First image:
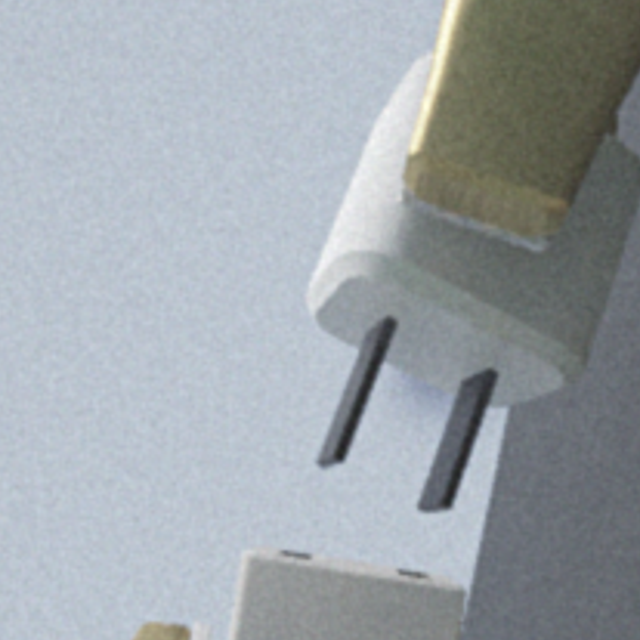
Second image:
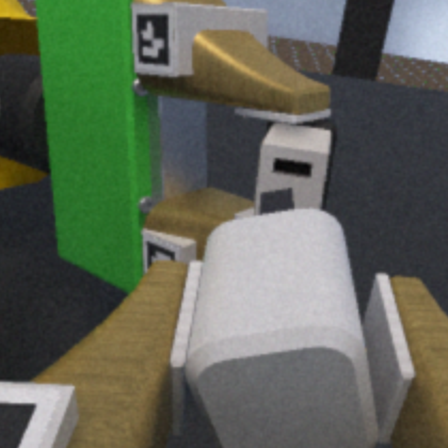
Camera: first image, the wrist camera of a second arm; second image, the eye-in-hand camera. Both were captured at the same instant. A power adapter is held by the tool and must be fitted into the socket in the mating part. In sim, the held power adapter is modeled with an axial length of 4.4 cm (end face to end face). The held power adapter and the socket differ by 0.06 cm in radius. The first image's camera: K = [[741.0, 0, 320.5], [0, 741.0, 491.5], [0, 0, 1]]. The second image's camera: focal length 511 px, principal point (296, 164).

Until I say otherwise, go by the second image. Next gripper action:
Tilt the power adapter's tail end 11° left and 10° toward the camera, pivoting on its leading end. Twist it 17° clockwise, as seen from its tail end. Move the power adapter 2 mm toward the camera. Then guide it straight in.
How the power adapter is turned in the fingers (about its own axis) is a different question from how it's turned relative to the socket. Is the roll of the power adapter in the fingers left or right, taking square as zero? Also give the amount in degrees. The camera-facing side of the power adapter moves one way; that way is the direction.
17° left
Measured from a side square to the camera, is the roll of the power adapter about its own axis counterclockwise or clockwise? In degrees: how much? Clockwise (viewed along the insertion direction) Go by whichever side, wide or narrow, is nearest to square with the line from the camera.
9° counterclockwise
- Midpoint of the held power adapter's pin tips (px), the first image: (381, 488)
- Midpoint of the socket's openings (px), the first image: (354, 564)
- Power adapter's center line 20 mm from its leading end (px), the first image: (442, 324)
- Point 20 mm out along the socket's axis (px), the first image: (383, 380)
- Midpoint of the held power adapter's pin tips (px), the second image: (282, 218)
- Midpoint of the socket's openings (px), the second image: (288, 195)
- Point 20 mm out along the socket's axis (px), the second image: (276, 236)
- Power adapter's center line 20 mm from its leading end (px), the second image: (284, 289)
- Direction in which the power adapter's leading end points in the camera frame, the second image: [-0.04, -0.51, 0.86]
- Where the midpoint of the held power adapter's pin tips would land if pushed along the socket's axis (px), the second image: (287, 202)
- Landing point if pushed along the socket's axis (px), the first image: (369, 566)
